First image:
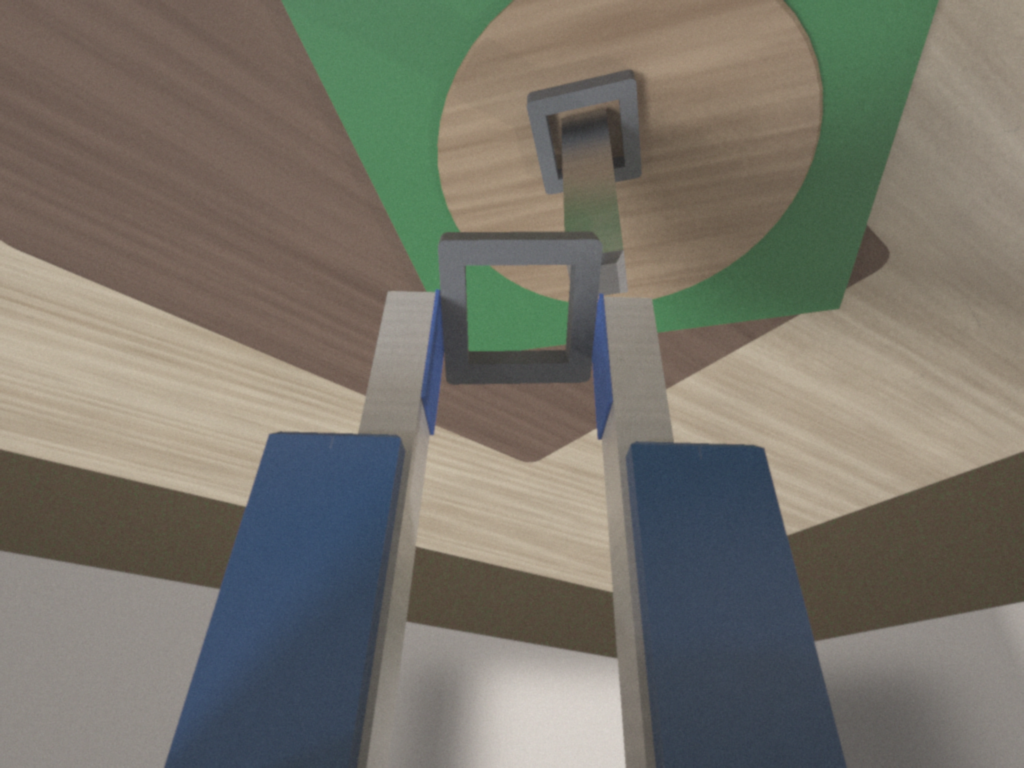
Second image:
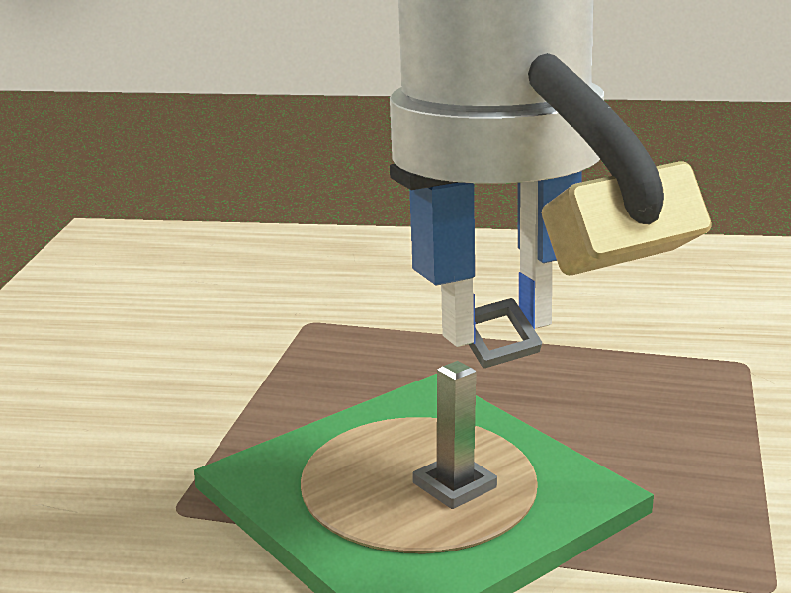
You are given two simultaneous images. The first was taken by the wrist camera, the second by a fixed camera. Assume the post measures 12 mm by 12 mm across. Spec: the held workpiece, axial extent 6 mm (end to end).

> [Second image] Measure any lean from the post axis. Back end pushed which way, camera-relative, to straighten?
Away from the camera.

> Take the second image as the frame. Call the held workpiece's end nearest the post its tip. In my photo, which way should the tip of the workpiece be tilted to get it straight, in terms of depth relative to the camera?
Toward the camera
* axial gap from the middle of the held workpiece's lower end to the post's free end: 13.5 mm

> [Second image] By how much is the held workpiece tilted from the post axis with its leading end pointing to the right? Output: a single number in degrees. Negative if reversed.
-6.8

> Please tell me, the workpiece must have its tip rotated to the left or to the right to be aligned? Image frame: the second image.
To the right.
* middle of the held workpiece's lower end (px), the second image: [497, 337]
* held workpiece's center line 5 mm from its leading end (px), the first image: [519, 315]

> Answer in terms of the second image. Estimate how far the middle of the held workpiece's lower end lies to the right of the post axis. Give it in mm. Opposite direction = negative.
17.3

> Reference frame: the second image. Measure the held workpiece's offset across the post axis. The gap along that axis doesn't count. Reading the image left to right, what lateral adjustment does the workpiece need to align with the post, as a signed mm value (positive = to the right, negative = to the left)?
-17.3 mm
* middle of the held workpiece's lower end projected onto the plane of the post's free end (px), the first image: [520, 258]
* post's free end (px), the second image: [456, 366]
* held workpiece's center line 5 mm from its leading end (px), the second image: [499, 329]
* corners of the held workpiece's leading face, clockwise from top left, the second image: [454, 322], [510, 306], [541, 352], [482, 369]
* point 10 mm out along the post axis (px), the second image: [456, 346]
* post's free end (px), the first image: [597, 281]
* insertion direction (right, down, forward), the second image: [0.01, 0.91, 0.41]

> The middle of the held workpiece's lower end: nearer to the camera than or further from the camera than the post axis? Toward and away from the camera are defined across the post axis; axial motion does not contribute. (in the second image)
further

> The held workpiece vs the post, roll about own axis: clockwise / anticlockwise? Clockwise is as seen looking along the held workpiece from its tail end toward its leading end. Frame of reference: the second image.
clockwise
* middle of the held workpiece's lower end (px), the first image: [517, 305]
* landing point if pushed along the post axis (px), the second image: [496, 364]
